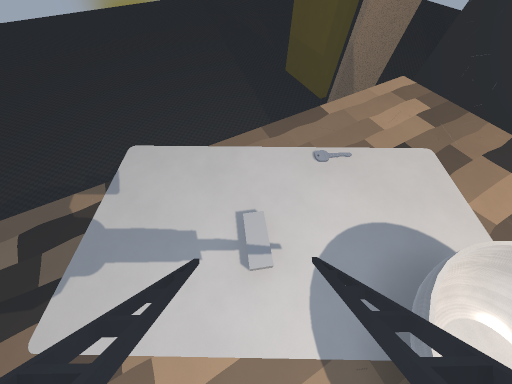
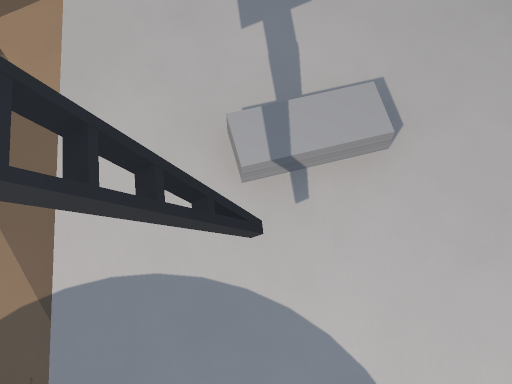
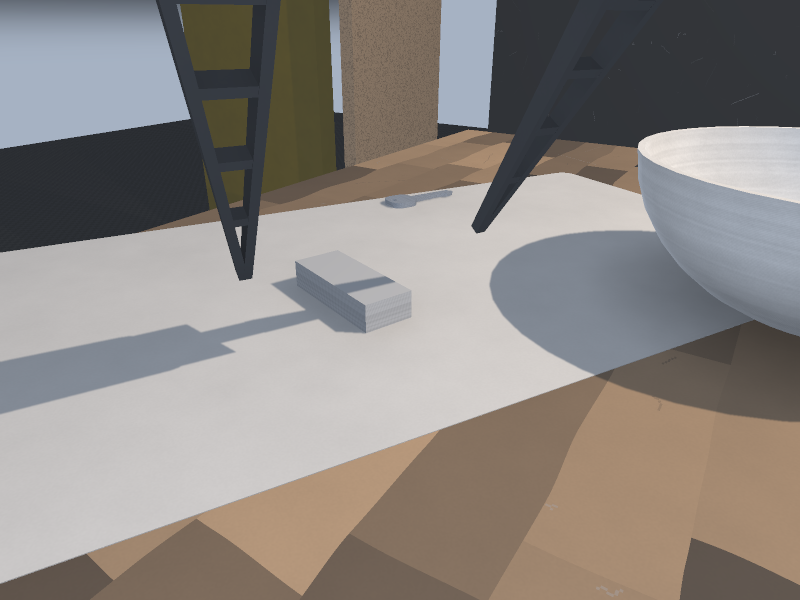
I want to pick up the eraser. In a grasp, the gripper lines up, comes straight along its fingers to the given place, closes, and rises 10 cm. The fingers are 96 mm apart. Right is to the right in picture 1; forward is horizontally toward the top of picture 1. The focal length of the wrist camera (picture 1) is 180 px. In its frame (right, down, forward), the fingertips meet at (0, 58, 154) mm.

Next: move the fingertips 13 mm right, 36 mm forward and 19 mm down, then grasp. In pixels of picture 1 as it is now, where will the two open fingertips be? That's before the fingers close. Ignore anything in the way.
(222, 228) and (314, 227)

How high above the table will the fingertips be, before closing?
15 mm

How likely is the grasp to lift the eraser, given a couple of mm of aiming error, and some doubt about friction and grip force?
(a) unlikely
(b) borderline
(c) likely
b
